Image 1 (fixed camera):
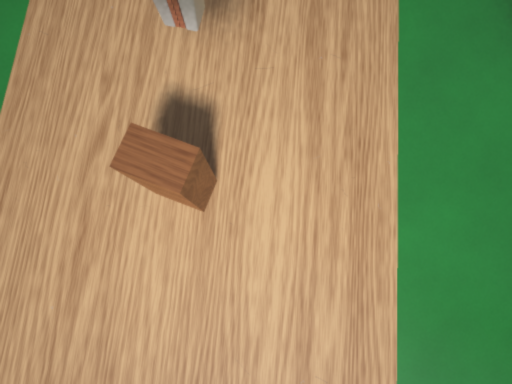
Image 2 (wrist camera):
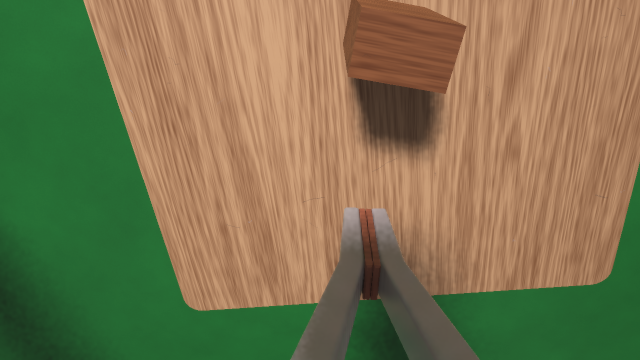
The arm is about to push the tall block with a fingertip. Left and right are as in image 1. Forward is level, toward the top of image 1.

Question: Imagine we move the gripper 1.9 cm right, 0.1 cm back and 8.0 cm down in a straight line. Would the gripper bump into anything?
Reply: No.
